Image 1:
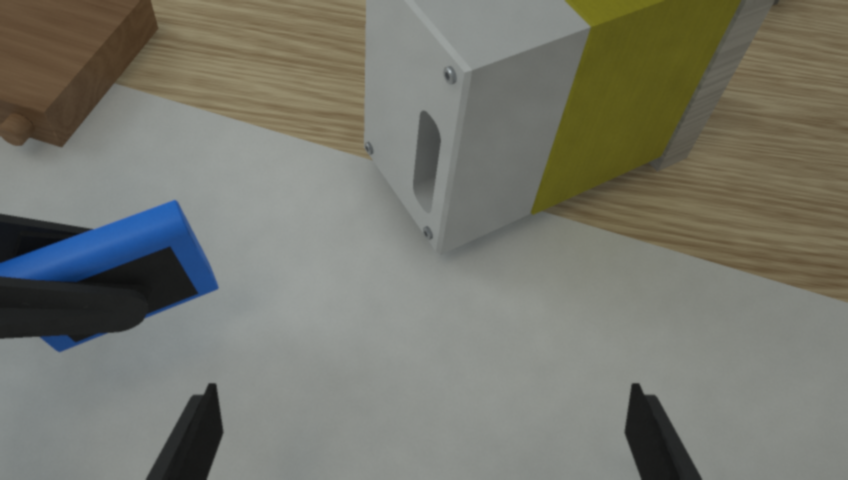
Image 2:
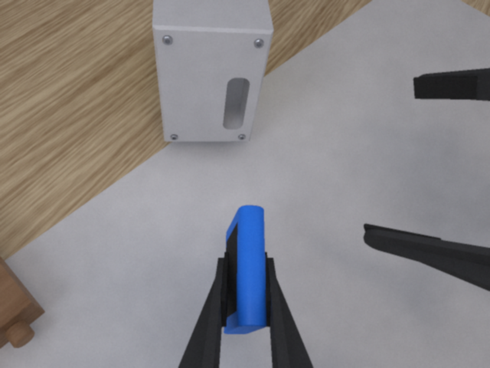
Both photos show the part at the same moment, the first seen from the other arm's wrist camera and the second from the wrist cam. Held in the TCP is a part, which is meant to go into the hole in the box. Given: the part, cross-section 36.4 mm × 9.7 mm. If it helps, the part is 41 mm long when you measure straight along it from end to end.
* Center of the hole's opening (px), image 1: (425, 164)
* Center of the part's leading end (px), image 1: (199, 247)
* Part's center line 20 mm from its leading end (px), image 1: (117, 278)
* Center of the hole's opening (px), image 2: (235, 105)
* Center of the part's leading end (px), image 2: (243, 221)
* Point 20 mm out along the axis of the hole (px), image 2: (239, 138)
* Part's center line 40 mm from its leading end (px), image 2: (243, 326)
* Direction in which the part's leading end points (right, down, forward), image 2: [0.00, -0.90, 0.44]
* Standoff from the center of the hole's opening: 63 mm
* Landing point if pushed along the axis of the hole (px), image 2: (231, 104)
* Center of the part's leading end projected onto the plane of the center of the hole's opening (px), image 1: (422, 157)
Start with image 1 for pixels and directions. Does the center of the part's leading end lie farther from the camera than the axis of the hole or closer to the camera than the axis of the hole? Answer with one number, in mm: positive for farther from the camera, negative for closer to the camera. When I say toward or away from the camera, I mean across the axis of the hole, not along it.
0
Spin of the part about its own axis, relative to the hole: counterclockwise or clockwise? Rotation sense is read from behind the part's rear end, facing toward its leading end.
Clockwise
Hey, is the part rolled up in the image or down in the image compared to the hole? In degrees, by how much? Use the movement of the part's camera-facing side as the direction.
Down, 4.6°
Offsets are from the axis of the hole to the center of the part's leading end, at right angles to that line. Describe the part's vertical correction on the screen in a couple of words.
Move it down
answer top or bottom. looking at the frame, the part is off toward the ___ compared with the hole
top
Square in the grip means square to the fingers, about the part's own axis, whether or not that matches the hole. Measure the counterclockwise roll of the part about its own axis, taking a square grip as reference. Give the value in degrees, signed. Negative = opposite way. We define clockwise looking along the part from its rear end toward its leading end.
-11.7
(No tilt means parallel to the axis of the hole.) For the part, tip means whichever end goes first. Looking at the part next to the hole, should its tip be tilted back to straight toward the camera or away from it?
Its tip should be tilted back away from the camera.
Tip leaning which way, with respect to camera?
Toward the camera.
